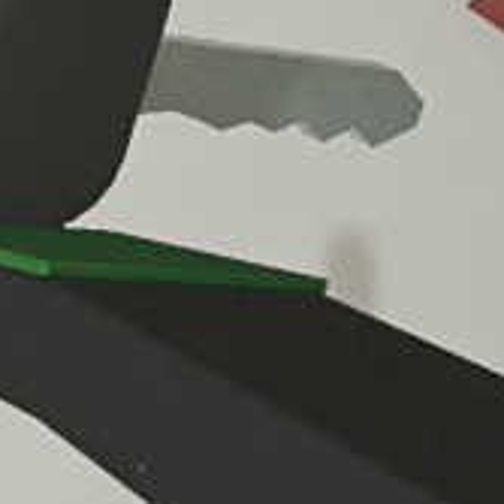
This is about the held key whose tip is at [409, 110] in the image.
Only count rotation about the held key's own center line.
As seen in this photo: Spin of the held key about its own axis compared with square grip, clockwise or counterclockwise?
clockwise
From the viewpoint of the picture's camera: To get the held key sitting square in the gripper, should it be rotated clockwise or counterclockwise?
counterclockwise
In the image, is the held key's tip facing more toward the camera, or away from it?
away
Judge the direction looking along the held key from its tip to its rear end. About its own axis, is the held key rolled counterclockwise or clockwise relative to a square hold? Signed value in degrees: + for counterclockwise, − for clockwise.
14
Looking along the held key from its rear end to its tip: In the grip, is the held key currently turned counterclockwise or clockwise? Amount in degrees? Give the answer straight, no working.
14° clockwise
